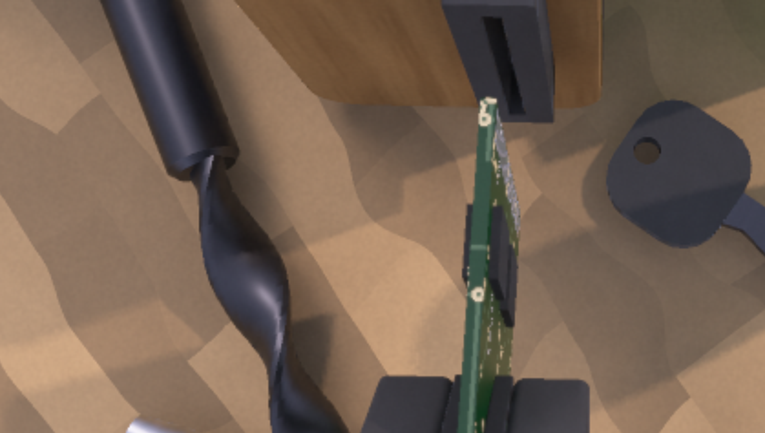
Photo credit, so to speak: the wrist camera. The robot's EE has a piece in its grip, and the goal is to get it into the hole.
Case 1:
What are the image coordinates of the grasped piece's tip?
[503, 161]

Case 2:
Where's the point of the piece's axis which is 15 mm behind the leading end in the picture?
[494, 290]

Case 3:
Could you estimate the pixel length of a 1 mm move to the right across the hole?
8.8

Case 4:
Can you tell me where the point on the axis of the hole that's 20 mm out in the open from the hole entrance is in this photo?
[502, 247]

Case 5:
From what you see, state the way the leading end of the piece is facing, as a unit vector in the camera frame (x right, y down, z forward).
[0.05, -0.99, 0.12]

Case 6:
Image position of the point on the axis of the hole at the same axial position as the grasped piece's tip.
[504, 163]

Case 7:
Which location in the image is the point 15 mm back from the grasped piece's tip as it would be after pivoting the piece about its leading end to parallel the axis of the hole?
[500, 293]

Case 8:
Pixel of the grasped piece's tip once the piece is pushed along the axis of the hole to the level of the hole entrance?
[505, 70]

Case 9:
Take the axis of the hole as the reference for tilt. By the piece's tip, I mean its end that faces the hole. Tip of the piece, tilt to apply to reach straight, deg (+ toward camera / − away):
7°

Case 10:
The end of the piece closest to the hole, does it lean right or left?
It leans right.

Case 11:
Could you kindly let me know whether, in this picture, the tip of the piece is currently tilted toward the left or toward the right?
The tip is tilted toward the right.

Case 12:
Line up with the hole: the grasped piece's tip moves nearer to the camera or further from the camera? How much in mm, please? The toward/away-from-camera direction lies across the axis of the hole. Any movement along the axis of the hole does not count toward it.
1.1 mm further
